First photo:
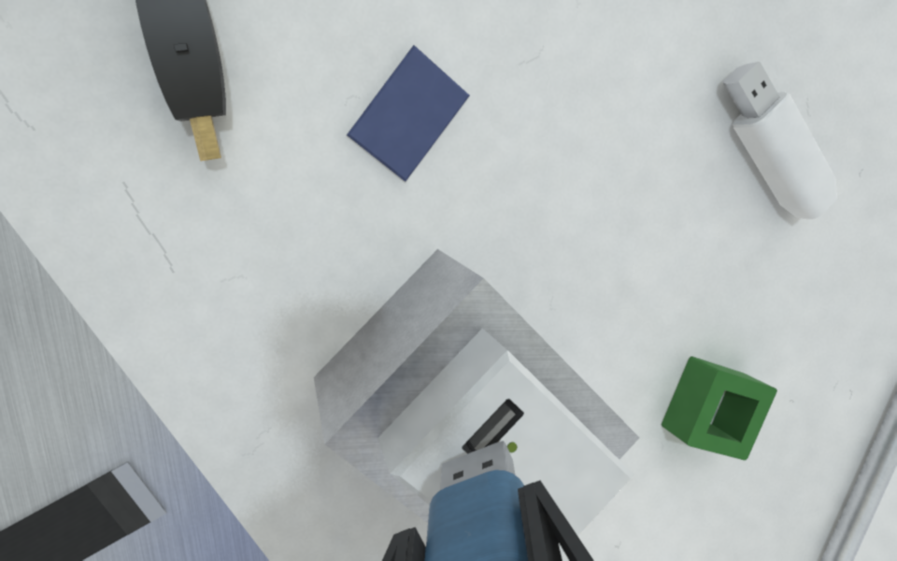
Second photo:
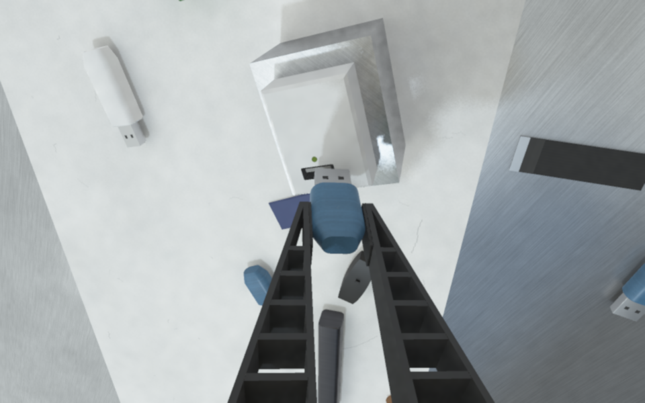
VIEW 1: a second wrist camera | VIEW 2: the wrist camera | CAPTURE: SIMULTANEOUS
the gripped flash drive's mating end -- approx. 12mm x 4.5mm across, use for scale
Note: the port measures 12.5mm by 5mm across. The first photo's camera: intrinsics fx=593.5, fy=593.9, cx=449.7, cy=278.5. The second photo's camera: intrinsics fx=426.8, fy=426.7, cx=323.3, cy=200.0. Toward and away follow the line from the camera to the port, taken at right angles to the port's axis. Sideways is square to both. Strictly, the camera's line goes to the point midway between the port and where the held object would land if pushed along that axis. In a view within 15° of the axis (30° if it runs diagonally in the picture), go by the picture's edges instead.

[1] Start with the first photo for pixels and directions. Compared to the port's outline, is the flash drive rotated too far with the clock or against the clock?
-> with
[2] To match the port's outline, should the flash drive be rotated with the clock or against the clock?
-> against
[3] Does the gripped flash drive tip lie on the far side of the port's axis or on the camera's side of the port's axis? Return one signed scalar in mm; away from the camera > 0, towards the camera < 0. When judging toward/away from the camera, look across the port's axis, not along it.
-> 1
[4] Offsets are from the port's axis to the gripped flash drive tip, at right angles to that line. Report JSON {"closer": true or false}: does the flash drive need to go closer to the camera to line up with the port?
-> {"closer": true}
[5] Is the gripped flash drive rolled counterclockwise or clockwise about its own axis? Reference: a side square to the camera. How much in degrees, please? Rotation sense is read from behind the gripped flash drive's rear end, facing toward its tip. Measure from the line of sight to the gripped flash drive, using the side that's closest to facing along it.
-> Counterclockwise, 21°
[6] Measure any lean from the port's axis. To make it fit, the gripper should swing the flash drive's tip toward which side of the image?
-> Left
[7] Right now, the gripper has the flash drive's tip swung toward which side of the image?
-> Right
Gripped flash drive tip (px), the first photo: [477, 461]
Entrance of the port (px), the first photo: [493, 430]
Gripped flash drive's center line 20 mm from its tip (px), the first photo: [480, 538]
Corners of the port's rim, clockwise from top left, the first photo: [508, 397], [525, 413], [478, 463], [460, 447]
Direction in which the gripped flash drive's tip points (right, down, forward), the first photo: [0.02, -0.26, 0.97]
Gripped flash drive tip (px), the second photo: [331, 173]
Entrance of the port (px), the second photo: [318, 172]
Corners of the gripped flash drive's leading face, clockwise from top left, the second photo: [314, 167], [349, 168], [347, 179], [314, 178]
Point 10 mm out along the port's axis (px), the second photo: [311, 185]
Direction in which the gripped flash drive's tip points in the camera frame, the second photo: [-0.05, -0.62, 0.79]
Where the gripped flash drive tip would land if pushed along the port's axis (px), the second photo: [333, 169]
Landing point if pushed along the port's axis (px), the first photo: [472, 453]
